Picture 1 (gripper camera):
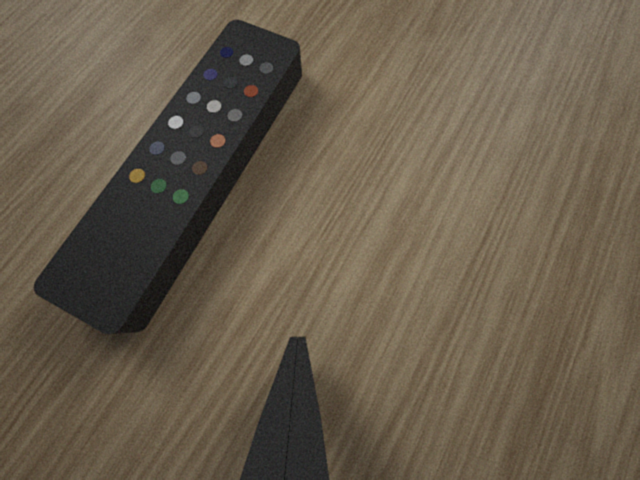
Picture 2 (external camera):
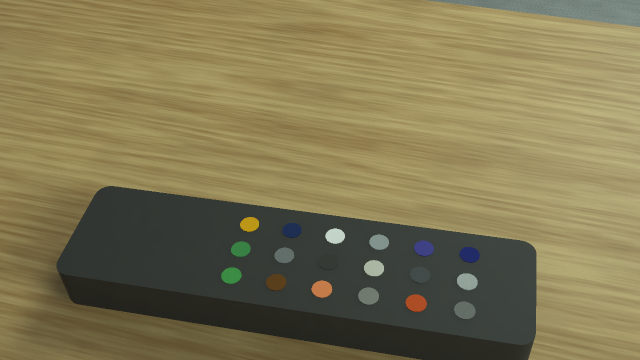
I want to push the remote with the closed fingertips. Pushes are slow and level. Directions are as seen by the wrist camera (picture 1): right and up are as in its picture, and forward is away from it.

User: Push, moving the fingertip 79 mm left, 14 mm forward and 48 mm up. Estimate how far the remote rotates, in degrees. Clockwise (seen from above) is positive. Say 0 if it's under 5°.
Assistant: 17

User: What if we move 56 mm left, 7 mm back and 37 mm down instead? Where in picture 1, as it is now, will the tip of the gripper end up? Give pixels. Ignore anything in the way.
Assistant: (155, 451)

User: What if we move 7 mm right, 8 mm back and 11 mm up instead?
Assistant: (314, 330)

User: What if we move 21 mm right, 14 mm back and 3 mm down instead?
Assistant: (353, 374)
